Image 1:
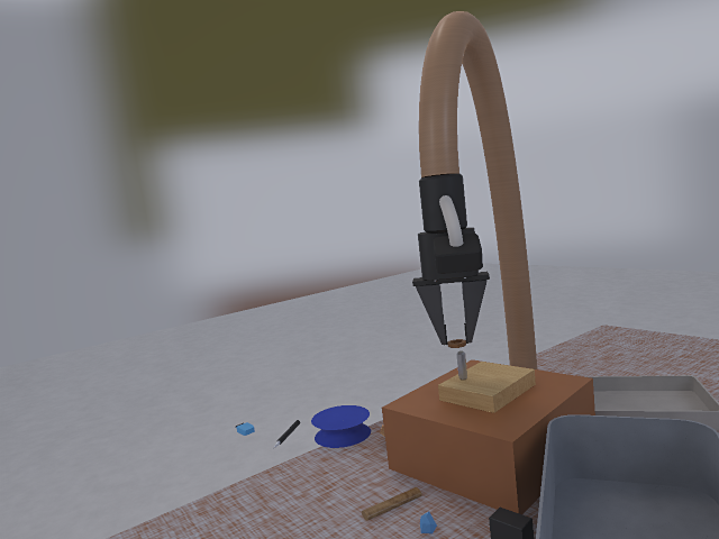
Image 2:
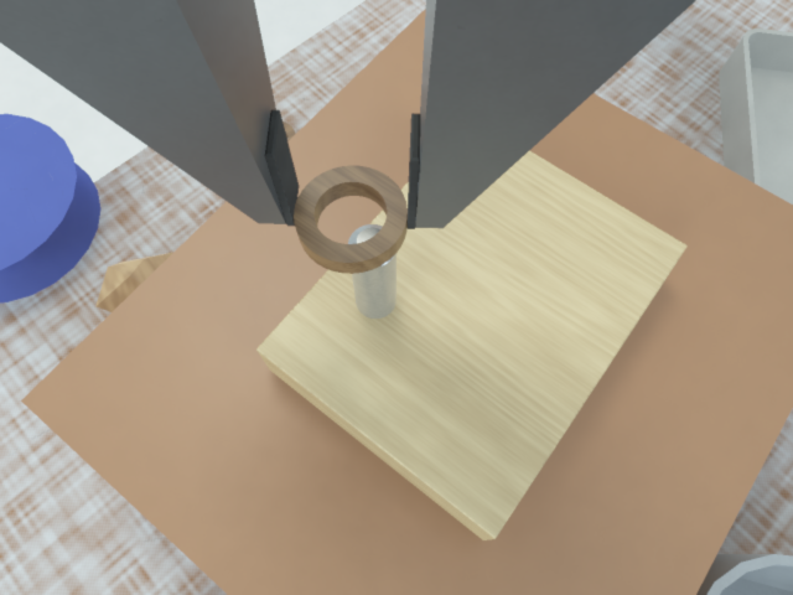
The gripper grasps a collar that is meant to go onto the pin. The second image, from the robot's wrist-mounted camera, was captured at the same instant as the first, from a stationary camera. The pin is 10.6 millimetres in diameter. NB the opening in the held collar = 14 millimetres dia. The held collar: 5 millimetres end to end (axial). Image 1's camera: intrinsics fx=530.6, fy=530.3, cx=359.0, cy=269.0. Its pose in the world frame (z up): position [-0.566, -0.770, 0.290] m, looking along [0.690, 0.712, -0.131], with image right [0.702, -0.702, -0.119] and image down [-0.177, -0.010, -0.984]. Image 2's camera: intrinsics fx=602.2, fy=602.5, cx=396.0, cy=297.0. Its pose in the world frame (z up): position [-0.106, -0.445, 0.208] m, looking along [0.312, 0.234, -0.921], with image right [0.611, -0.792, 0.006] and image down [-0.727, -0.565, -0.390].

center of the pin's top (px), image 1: (460, 351)
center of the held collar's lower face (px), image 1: (457, 345)
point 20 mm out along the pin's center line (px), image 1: (459, 335)
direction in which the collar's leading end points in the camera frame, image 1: [0.14, 0.98, 0.10]
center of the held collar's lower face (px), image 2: (352, 225)
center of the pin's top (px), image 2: (372, 241)
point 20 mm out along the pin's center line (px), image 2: (368, 188)
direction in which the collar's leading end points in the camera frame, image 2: [0.02, 0.41, 0.91]
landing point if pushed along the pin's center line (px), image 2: (355, 244)
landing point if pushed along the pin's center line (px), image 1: (457, 352)
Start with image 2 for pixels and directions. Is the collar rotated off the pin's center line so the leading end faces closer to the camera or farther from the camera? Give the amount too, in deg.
closer, 1.5°
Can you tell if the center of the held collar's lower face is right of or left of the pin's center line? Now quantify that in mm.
left, 4 mm
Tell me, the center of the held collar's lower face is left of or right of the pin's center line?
left
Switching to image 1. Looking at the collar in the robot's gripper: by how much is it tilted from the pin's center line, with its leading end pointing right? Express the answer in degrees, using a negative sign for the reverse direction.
1.4
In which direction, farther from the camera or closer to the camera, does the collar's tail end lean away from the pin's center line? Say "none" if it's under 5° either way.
none
